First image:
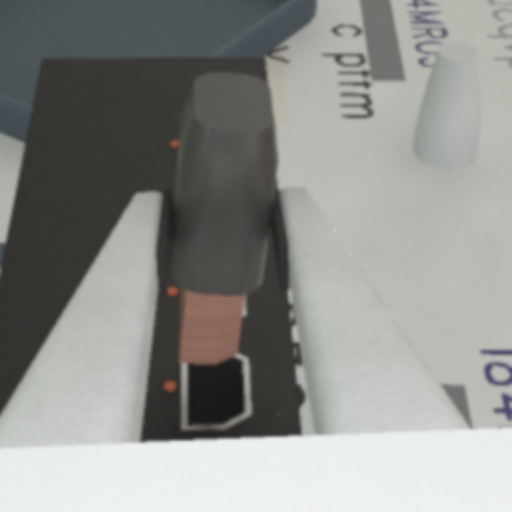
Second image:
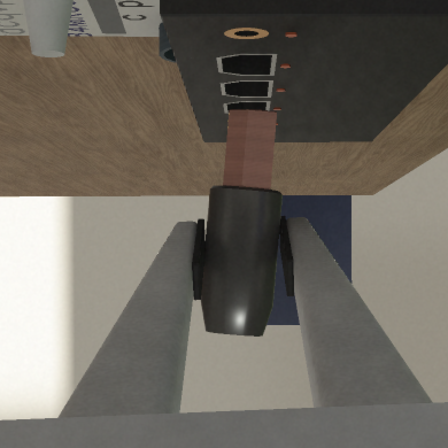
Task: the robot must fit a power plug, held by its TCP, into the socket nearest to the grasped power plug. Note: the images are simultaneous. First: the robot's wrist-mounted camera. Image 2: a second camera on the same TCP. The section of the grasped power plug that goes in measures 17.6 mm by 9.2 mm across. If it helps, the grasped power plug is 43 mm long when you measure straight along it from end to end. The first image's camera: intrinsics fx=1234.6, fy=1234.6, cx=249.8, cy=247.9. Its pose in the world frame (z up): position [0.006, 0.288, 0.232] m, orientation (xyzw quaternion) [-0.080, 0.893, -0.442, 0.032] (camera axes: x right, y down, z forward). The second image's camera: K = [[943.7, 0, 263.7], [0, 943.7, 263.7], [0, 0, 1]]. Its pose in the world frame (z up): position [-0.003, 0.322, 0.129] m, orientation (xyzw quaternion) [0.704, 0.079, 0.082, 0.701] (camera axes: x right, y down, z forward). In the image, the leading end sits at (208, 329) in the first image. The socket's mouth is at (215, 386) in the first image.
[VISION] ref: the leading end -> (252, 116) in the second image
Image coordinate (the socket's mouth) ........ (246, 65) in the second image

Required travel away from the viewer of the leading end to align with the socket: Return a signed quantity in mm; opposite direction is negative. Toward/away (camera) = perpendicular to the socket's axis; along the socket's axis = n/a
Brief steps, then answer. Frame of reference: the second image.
The second image: leading end at (252, 116), socket at (246, 65)
The first image: leading end at (208, 329), socket at (215, 386)
Let g be the gap along the axis, d the offset away from the second image's camera, and s the offset to the right in the second image
s ≈ 1.2 mm
In the second image it looks 10.0 mm out along the axis: 0.98 g + 0.21 d = 10.0
In the first image it looks 9.4 mm out along the axis: 0.72 g + 0.69 d - 0.01 s = 9.4
Solving: g = 9.4 mm, d = 3.9 mm
Answer: -3.9
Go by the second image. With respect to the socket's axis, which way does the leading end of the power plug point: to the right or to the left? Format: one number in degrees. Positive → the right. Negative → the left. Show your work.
Leading end at (252, 116)
30 mm back along its center line: (240, 265)
If it were straight, that would be at (253, 266)
The difference has a component of 13.6 px to the left
At about 5.0 px/mm, that's 13.6 / 5.0 = 2.7 mm
Its tail end leans asin(2.7 / 30) = 5° that way, so its leading end points to the right
Answer: 5
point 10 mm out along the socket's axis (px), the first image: (215, 341)
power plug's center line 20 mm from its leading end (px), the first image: (218, 231)
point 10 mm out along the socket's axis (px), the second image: (246, 116)
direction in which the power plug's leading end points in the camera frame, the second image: [0.09, -1.00, 0.00]
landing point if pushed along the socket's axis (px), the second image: (252, 69)
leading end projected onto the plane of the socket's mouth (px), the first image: (208, 371)
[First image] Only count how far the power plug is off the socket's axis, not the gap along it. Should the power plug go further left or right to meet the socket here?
right
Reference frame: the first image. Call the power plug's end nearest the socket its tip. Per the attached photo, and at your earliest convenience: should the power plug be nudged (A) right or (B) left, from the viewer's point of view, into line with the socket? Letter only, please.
A
